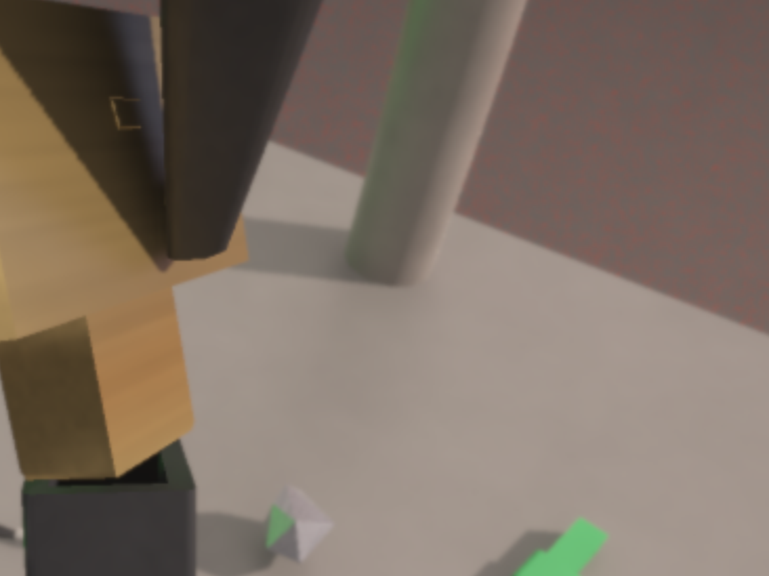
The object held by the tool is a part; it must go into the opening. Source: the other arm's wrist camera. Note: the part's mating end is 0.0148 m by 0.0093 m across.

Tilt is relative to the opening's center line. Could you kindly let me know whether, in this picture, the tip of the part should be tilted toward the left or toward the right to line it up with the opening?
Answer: The tip should be tilted toward the left.
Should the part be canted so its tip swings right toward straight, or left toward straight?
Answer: Left
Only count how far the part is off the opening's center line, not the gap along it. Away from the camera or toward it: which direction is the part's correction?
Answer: Away from the camera.
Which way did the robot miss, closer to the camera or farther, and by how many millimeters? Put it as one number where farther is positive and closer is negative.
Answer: -7.5 mm
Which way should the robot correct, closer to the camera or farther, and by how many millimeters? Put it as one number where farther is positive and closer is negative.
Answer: +7.5 mm
